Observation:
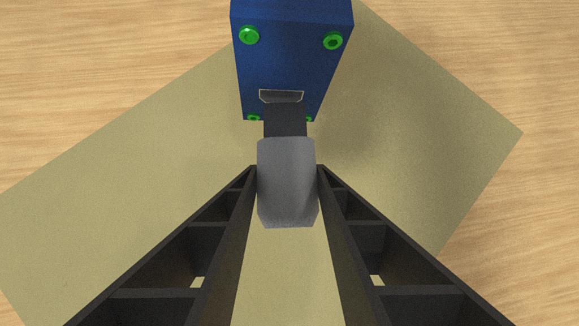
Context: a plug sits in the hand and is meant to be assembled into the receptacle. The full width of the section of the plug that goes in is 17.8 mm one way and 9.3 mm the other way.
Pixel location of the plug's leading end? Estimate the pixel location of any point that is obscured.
(284, 107)
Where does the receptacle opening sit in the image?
(280, 97)
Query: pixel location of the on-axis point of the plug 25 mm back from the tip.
(286, 161)
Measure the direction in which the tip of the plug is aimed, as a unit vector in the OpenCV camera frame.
[-0.04, -0.96, 0.27]
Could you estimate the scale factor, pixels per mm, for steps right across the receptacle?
2.2
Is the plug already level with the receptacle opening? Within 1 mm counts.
No
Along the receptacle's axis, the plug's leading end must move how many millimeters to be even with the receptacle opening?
6 mm
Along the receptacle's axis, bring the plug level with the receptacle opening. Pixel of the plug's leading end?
(284, 96)
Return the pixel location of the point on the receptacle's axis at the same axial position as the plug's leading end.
(281, 108)
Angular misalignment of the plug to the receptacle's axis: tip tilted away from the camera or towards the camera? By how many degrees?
2° towards
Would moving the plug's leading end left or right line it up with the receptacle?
Left
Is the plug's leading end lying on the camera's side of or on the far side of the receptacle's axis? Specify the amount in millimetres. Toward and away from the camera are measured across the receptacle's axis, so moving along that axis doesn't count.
0 mm
